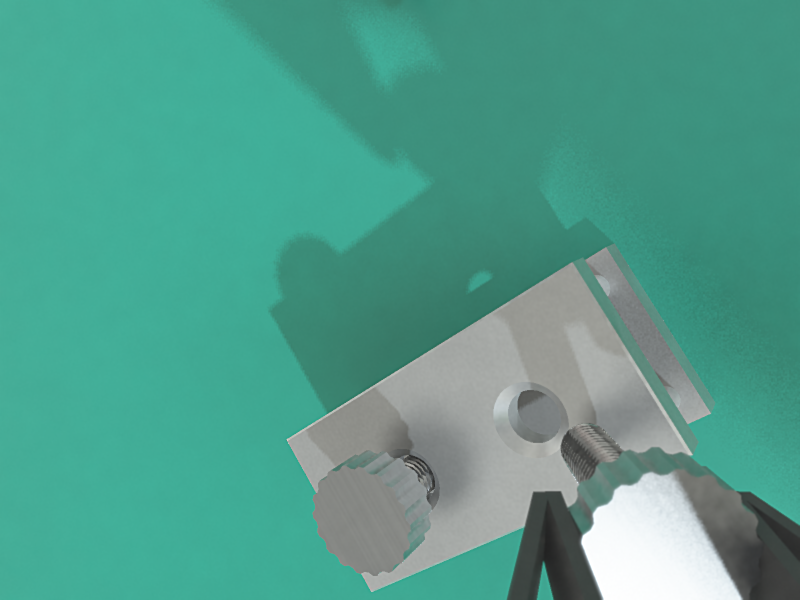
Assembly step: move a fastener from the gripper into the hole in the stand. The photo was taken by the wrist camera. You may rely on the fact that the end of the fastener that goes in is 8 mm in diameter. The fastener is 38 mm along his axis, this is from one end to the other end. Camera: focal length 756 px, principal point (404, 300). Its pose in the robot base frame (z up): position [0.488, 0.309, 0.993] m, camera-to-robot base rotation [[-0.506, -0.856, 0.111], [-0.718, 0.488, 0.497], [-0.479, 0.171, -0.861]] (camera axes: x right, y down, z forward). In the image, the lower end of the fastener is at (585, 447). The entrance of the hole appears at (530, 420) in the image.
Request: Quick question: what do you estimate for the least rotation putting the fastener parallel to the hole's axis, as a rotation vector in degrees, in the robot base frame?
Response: [-26, 12, 0]
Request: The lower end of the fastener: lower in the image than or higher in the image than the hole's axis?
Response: lower
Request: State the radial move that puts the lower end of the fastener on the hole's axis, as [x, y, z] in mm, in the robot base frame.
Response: [6.8, 8.3, 0.0]
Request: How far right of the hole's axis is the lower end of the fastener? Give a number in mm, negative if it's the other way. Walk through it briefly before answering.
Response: Tip at (585, 447), hole at (530, 420)
Gap along the axis ≈ 5.2 mm
Pushed straight in, it lands at (594, 436)
Its miss has a component of 65.1 px right
Scale that way ≈ 6.08 px/mm
Offset = 65.1 / 6.08 = 10.7 mm
=> 10.7
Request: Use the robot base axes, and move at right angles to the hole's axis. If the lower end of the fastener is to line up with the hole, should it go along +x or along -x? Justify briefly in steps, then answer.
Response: Move right ≈ -10.7 mm, along [-0.58, -0.82, 0.00]
Move down in the image ≈ -0.8 mm, along [-0.82, 0.58, 0.00]
x: -10.7 × -0.58 + -0.8 × -0.82 = 6.9 mm
=> +x
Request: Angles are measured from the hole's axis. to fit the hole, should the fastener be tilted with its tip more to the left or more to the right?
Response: right
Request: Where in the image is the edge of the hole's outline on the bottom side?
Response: (529, 446)
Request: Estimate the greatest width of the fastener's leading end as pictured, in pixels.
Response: 50 px
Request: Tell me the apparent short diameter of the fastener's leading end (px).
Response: 48 px
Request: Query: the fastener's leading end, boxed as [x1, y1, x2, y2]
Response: [560, 422, 610, 471]
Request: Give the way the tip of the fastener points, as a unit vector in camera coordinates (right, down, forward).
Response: [0.00, -0.11, 0.99]
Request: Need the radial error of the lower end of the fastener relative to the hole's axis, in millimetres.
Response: 10.7 mm
